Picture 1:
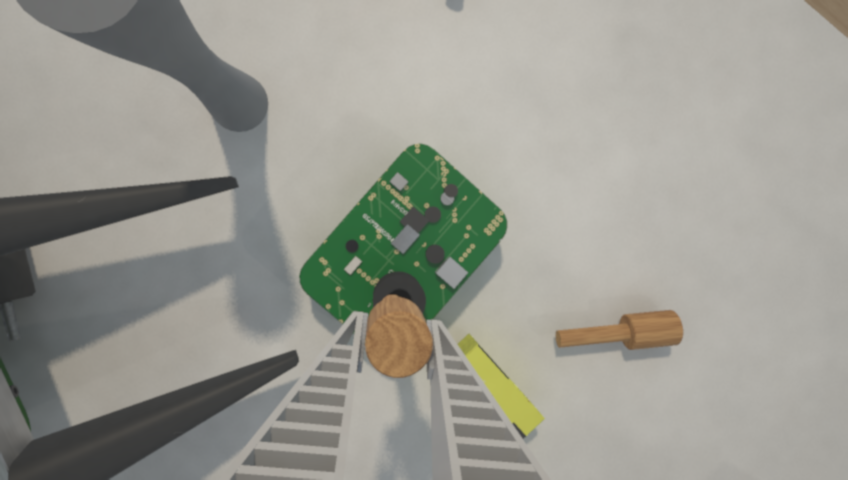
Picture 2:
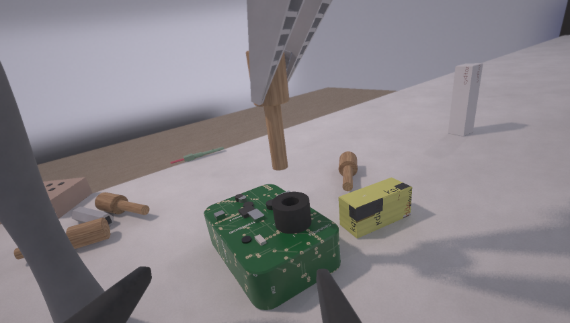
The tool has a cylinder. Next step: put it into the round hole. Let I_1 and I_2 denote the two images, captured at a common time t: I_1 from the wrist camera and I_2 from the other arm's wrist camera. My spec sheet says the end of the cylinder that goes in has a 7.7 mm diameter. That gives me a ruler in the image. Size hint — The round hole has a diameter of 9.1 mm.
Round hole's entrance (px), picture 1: [399, 301]
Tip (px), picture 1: [392, 306]
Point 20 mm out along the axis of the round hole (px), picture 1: [402, 310]
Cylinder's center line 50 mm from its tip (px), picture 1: [398, 341]
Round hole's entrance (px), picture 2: [290, 200]
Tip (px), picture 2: [280, 167]
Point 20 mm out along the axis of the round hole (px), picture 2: [285, 166]
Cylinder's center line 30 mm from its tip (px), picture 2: [272, 106]
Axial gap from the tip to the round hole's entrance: 21 mm
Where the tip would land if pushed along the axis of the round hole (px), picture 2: [285, 204]
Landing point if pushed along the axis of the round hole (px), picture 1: [390, 296]
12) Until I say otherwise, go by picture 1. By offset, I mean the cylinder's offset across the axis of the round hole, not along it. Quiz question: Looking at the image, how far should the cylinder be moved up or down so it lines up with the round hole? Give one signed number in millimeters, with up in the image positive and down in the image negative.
-2 mm
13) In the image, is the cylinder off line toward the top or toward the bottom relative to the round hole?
Toward the top
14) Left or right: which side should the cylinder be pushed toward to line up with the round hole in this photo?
right
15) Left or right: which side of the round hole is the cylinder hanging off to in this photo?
left
